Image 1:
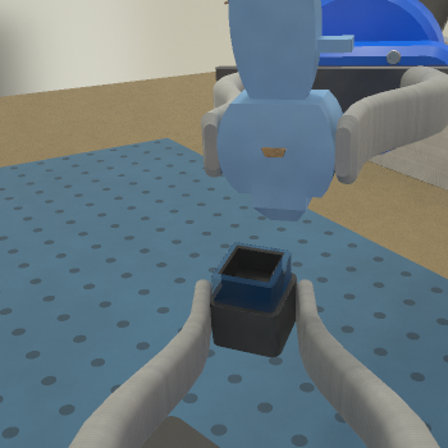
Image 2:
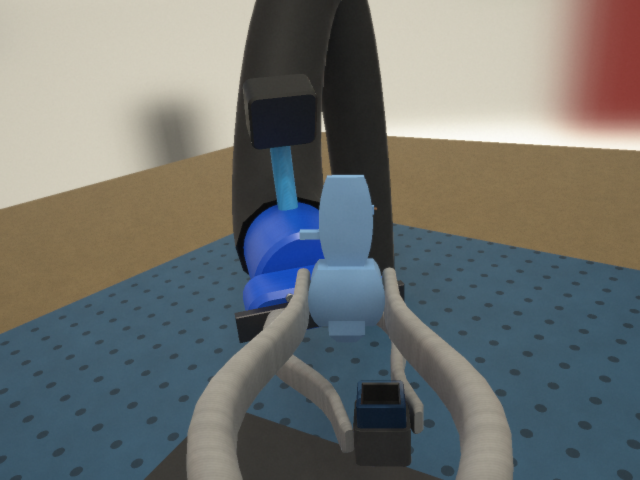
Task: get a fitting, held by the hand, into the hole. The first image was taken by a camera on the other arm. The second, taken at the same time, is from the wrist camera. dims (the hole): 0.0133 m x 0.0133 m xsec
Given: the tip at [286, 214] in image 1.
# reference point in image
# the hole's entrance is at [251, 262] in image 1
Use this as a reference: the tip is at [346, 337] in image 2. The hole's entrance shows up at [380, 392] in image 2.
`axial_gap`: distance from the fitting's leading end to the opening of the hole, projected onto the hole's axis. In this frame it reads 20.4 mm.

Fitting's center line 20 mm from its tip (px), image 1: [282, 137]
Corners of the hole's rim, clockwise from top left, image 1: [238, 246], [282, 253], [267, 280], [220, 272]
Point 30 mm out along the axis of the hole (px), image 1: [246, 165]
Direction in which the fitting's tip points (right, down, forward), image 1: [0.08, 0.87, 0.49]
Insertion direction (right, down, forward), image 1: [0.05, 0.84, 0.54]
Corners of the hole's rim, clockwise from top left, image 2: [363, 383], [397, 383], [399, 403], [362, 403]
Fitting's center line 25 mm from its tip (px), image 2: [346, 276]
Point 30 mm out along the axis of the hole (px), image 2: [377, 319]
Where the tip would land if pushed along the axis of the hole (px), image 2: [349, 385]
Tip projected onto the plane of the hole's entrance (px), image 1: [288, 280]

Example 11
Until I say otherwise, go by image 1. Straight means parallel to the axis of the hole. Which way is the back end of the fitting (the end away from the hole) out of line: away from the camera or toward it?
Away from the camera

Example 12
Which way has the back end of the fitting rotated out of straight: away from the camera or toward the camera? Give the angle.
Away from the camera, 3.4°

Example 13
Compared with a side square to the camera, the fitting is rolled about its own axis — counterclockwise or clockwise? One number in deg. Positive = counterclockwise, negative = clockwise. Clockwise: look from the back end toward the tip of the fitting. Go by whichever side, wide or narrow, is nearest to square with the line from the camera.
-15.3

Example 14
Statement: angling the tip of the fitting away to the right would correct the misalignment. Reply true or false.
false

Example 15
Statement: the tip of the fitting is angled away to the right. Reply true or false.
true

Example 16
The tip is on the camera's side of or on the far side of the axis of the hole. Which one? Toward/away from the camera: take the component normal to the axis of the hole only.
Camera's side

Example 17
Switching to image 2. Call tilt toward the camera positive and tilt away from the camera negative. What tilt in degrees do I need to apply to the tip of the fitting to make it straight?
+2.7°

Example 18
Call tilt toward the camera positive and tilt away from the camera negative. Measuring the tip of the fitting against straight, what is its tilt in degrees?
-2.7°
